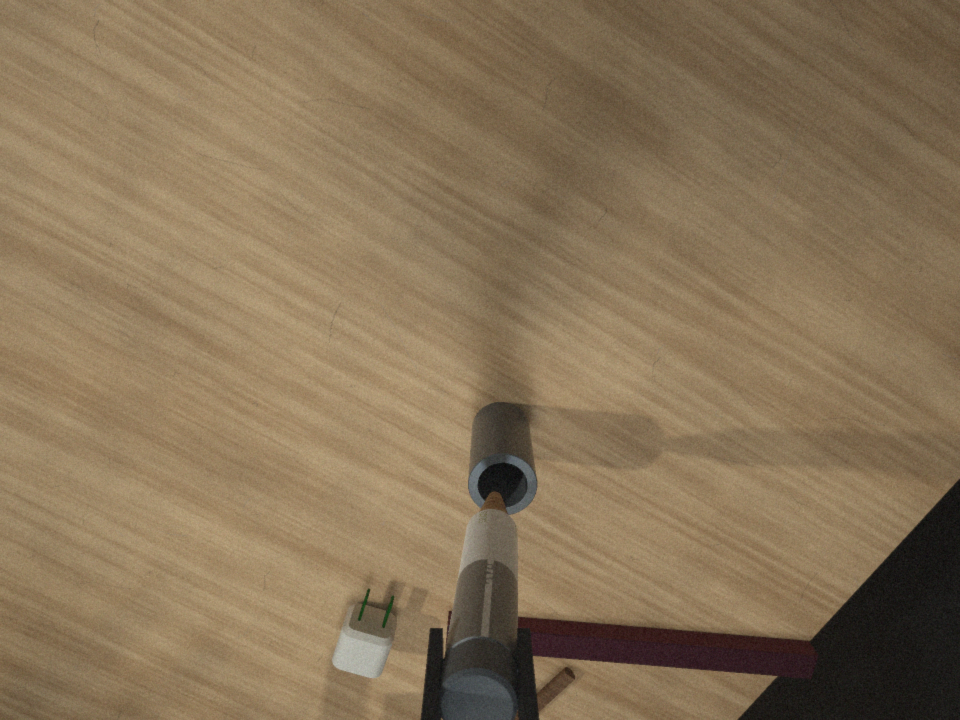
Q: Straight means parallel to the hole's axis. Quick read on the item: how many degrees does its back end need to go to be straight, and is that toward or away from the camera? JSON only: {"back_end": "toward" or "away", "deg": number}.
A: {"back_end": "away", "deg": 6}

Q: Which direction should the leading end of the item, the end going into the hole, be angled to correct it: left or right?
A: left

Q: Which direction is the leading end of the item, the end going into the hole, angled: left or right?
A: right

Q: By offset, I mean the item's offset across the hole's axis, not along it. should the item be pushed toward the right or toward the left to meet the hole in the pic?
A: toward the right

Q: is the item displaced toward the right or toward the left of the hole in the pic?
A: toward the left
